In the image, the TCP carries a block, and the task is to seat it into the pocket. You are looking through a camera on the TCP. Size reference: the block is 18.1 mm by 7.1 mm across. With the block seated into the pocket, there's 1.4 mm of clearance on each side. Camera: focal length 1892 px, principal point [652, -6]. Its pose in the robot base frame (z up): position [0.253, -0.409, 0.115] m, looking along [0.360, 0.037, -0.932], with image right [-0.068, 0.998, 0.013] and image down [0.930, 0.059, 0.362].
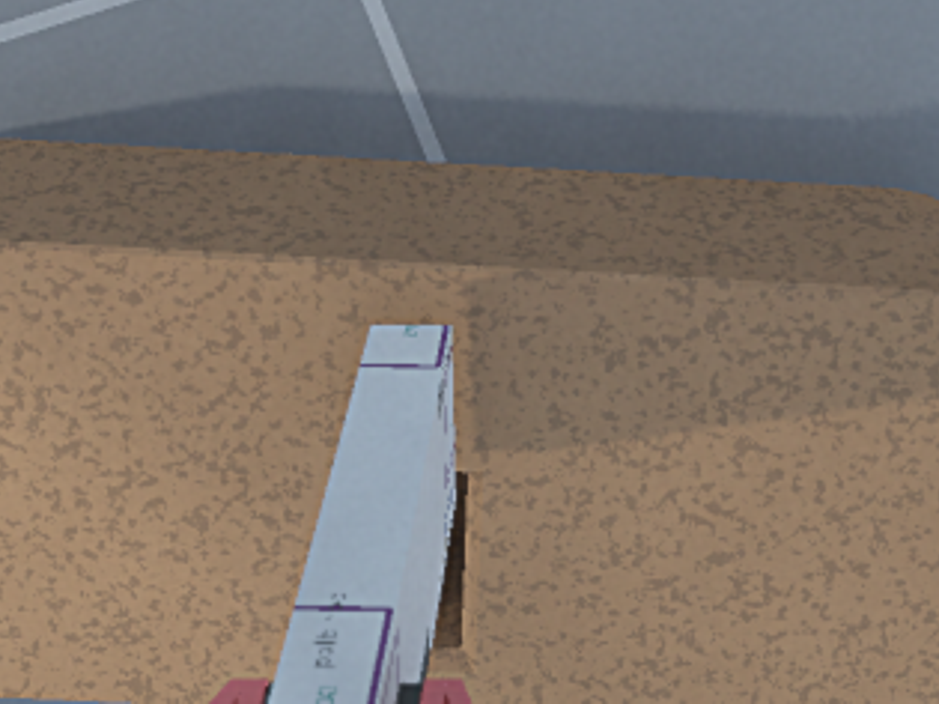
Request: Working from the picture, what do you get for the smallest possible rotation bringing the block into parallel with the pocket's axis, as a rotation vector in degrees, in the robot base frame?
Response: [-1, 1, 0]

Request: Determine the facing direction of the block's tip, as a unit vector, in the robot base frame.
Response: [0.01, 0.01, -1.00]

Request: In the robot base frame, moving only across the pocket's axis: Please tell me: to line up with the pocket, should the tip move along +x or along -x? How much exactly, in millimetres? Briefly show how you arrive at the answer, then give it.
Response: Move right ≈ 2.2 mm, along [0.12, 0.99, 0.00]
Move to the far side ≈ 21.3 mm, along [0.99, -0.12, 0.00]
x: 2.2 × 0.12 + 21.3 × 0.99 = 21.4 mm
Final answer: 21.4 mm +x

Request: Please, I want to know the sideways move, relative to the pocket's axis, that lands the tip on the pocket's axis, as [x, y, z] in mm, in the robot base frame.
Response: [21.4, -0.3, 0.0]

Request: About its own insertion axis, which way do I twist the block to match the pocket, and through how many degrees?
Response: Clockwise, through 3 degrees.

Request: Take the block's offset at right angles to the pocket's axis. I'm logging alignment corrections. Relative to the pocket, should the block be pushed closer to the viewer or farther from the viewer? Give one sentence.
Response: It should be pushed farther from the viewer.
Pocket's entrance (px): [411, 570]
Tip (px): [414, 412]
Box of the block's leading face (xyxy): [371, 323, 455, 498]
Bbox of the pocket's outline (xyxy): [358, 476, 466, 660]
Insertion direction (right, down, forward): [-0.01, -0.36, 0.93]

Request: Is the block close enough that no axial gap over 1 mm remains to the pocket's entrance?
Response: No
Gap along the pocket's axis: 5.2 mm
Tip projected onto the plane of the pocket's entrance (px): [420, 380]
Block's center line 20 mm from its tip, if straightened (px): [388, 554]
